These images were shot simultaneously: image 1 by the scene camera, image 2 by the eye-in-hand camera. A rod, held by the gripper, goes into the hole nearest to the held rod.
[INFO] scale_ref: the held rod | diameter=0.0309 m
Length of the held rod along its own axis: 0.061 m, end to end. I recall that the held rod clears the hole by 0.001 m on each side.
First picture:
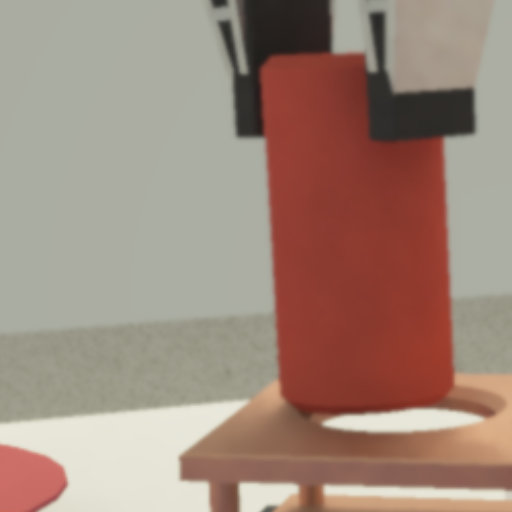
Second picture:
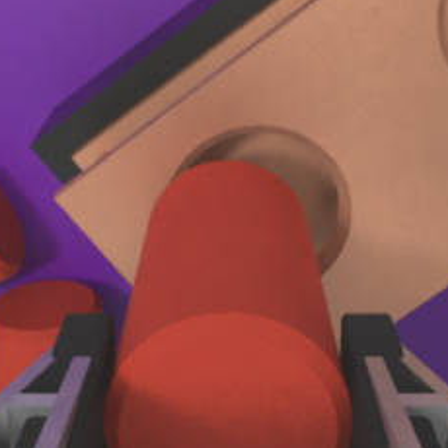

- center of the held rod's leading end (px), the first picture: (368, 399)
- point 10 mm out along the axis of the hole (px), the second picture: (261, 237)
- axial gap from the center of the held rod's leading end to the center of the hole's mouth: 0.7 mm
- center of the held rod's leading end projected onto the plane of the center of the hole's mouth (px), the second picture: (227, 230)
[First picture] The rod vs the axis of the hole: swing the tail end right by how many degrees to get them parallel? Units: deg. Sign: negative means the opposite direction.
1
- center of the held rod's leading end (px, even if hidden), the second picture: (227, 232)
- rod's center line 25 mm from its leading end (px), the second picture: (227, 294)
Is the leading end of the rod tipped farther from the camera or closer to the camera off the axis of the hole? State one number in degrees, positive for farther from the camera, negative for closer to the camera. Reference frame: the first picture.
-2
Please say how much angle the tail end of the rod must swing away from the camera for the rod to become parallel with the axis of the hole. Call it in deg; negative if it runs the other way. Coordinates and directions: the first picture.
-2
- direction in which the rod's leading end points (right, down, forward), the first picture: [0.04, 0.99, 0.15]
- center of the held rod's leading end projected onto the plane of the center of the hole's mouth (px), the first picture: (368, 403)
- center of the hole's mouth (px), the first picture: (402, 405)
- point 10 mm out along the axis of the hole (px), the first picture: (401, 349)
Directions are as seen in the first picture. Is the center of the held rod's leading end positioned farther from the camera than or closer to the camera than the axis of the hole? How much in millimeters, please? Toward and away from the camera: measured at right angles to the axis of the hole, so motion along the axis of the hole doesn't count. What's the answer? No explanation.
2.6 mm farther
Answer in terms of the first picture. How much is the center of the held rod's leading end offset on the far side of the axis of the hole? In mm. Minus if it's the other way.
2.6
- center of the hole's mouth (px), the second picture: (257, 215)
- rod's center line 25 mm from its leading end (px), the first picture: (361, 259)
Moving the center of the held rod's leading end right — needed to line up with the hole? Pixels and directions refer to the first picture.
yes
